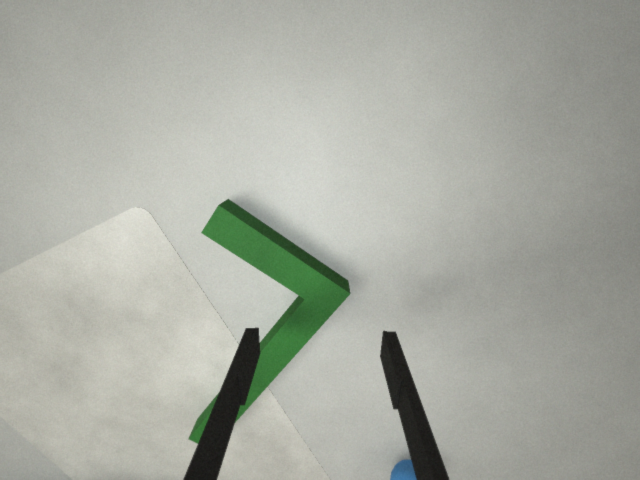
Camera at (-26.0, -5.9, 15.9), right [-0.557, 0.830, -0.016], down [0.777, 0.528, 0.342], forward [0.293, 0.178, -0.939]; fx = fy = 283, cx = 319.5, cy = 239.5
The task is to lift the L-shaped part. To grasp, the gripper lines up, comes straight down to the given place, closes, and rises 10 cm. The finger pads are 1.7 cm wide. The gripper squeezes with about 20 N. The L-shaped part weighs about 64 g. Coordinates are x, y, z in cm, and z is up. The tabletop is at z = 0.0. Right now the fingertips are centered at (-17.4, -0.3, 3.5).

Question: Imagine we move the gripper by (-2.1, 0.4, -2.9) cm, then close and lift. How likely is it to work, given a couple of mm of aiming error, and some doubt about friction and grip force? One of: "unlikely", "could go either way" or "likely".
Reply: could go either way

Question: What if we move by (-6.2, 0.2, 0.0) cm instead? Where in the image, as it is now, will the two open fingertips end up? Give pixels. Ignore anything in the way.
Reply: (328, 255) and (465, 258)

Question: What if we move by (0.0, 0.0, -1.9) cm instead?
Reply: (266, 318) and (375, 321)

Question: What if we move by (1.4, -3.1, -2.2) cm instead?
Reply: (211, 307) and (318, 310)

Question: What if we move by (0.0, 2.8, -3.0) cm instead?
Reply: (306, 329) and (406, 331)
